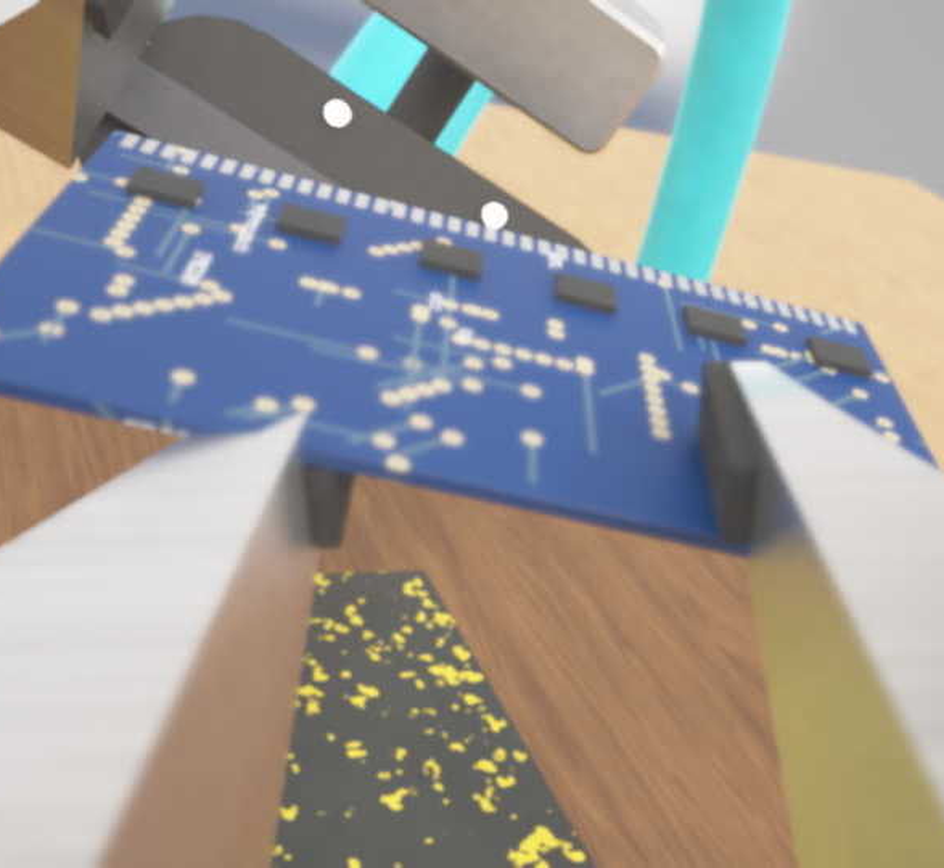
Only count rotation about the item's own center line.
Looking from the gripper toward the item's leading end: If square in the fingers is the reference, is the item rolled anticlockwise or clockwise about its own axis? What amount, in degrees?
Clockwise, 15.8°
